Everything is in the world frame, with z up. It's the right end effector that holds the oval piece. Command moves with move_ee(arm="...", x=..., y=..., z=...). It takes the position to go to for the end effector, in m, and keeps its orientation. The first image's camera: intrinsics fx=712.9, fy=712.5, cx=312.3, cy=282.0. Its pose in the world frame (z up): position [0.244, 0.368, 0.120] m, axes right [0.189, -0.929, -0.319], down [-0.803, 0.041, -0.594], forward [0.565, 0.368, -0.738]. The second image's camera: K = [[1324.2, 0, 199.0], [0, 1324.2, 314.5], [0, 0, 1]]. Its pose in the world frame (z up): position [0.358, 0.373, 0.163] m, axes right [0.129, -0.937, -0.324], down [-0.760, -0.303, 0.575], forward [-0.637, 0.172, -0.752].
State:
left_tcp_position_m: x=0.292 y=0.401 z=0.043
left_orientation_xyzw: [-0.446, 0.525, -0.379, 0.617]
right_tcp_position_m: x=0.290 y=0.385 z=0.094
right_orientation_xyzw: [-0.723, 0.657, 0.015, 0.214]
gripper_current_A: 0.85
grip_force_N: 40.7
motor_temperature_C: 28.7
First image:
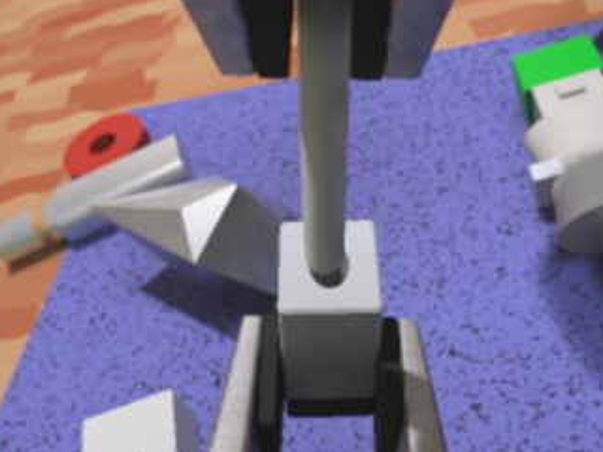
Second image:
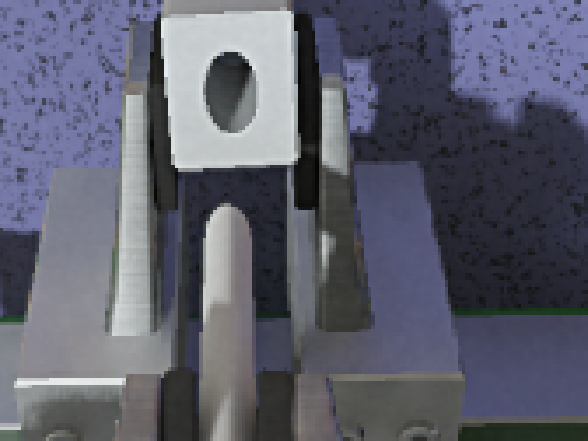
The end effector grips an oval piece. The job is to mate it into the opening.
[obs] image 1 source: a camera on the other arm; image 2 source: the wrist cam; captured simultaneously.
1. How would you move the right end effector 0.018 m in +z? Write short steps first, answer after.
Now at x=0.290 y=0.385 z=0.094
Move by x=0.000 y=0.000 z=0.018
x: 0.290 + 0.000 = 0.290
y: 0.385 + 0.000 = 0.385
z: 0.094 + 0.018 = 0.112
Final answer: move_ee(arm="right", x=0.290, y=0.385, z=0.112)
